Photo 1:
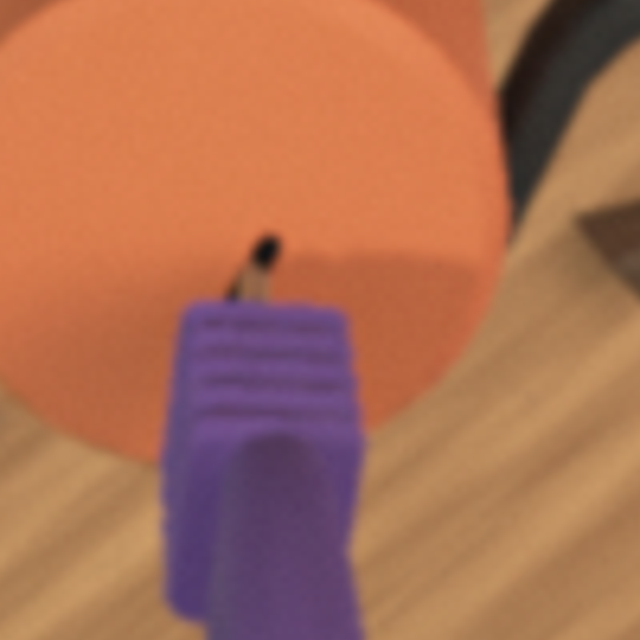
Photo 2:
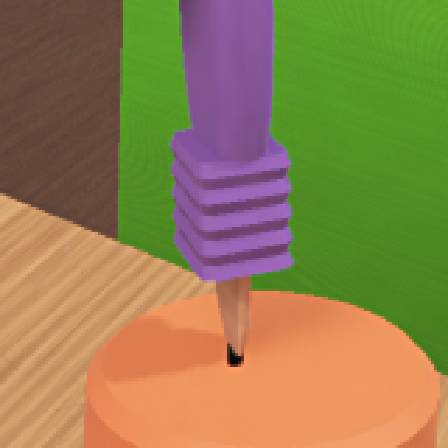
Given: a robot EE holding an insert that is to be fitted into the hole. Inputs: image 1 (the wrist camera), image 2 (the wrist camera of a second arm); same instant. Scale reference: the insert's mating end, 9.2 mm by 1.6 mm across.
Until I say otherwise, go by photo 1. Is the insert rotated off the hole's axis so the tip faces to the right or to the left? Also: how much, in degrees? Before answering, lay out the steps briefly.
Tip at (245, 293)
30 mm back along its center line: (272, 618)
If it were straight, that would be at (231, 620)
The difference has a component of 41.6 px to the right
At about 18.51 px/mm, that's 41.6 / 18.51 = 2.2 mm
Its rear end leans asin(2.2 / 30) = 4° that way, so its tip points to the left
Answer: Left, 4°
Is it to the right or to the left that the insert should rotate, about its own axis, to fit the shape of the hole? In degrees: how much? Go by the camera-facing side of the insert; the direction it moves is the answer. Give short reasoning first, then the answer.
Across its tip, its midline runs from (238, 293) to (251, 293)
Matched to the hole, that would run from (239, 291) to (251, 295)
So it's rolled about 19° to the left
Answer: Right, 19°
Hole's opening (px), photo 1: (243, 291)
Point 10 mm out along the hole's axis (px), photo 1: (239, 386)
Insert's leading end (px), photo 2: (234, 344)
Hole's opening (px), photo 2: (235, 346)
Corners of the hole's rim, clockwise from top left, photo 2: (228, 327), (244, 327), (242, 366), (225, 366)
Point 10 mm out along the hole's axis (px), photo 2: (239, 258)
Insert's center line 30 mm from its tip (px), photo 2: (226, 81)
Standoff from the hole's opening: 0.2 mm
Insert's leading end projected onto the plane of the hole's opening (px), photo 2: (234, 346)
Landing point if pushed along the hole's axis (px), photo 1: (245, 291)
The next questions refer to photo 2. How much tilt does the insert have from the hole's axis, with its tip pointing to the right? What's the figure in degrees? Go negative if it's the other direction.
4
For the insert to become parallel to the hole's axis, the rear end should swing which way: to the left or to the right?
Right
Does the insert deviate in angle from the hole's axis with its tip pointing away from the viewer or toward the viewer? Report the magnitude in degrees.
Away, 2°
